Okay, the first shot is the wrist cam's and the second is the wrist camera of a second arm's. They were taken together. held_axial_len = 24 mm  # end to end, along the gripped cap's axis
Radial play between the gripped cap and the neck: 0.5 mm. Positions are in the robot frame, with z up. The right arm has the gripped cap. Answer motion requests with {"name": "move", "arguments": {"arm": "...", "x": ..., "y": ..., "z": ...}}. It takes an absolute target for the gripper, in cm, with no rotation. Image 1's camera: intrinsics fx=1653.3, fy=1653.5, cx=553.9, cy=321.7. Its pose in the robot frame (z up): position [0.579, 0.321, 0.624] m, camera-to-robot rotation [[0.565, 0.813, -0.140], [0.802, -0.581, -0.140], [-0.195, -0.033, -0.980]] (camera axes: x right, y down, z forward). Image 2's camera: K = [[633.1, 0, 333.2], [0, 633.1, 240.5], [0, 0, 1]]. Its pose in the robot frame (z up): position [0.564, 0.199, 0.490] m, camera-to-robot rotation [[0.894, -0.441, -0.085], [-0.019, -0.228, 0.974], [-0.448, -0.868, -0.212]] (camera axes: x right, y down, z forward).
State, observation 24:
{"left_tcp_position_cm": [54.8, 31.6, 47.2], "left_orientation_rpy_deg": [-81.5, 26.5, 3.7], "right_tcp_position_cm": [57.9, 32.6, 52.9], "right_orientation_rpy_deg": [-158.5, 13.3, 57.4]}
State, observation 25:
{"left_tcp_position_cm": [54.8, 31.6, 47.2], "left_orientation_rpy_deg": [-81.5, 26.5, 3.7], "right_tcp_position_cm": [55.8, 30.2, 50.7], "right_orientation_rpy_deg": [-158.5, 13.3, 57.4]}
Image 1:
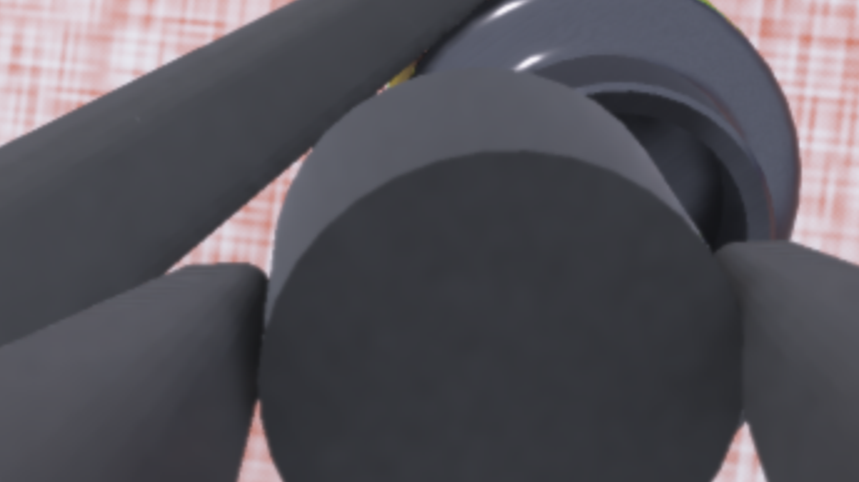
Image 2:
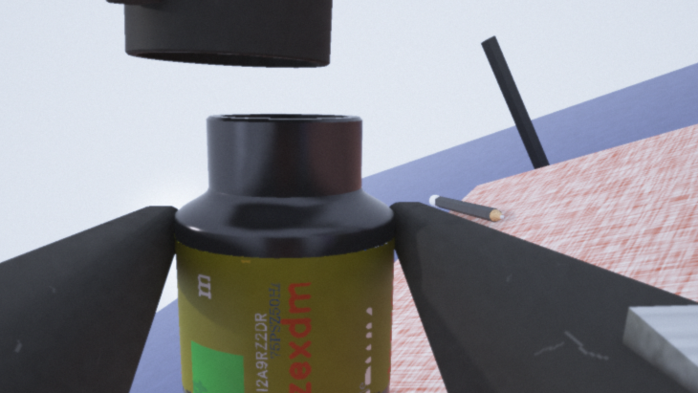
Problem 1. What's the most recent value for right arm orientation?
[-158.5, 13.3, 57.4]
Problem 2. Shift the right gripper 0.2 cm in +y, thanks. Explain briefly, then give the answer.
Now at [55.8, 30.2, 50.7]
Move by [0.0, 0.2, 0.0]
x: 55.8 + 0.0 = 55.8
y: 30.2 + 0.2 = 30.4
z: 50.7 + 0.0 = 50.7
Final answer: {"name": "move", "arguments": {"arm": "right", "x": 55.8, "y": 30.4, "z": 50.7}}
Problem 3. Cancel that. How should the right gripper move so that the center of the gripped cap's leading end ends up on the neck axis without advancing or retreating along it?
{"name": "move", "arguments": {"arm": "right", "x": 56.5, "y": 31.1, "z": 50.3}}
